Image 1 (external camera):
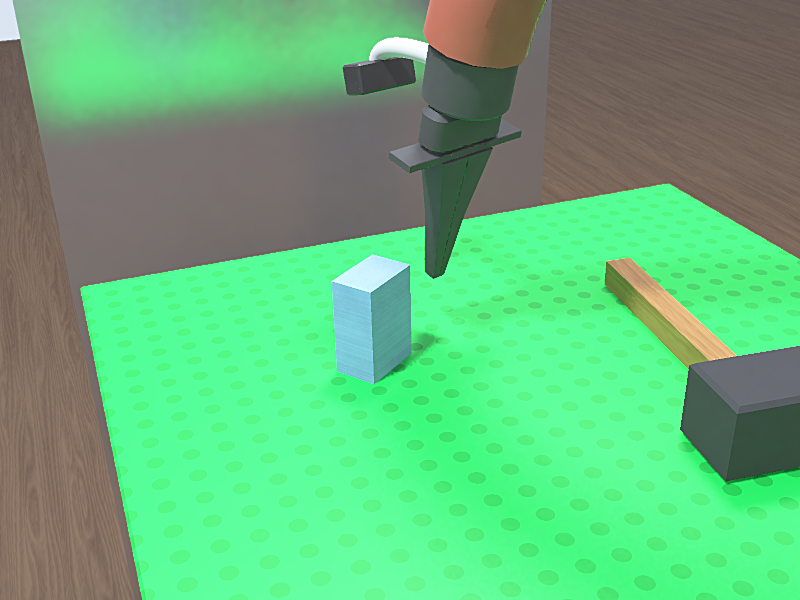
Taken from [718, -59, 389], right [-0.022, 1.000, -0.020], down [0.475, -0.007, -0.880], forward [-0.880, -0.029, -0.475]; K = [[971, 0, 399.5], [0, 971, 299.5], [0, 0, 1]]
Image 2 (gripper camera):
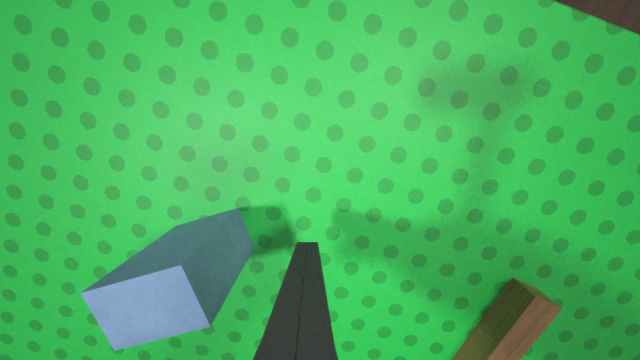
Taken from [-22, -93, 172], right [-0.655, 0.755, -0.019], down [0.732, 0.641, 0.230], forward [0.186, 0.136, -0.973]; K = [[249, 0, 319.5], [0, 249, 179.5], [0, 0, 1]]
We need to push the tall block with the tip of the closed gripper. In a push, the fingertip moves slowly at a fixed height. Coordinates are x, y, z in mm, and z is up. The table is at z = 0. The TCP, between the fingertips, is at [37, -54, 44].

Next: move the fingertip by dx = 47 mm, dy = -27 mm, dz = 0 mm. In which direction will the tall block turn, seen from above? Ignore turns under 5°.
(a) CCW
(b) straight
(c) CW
c

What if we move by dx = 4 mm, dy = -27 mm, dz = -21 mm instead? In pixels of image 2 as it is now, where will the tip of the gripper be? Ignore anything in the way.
[273, 210]

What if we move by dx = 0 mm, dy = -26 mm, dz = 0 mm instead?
[272, 219]

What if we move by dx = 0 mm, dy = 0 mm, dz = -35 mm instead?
[311, 223]

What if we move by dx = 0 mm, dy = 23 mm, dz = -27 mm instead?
[336, 248]

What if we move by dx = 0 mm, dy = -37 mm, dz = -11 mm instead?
[261, 201]

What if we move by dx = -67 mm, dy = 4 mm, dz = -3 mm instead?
[396, 163]

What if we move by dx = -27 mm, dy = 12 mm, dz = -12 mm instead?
[353, 218]
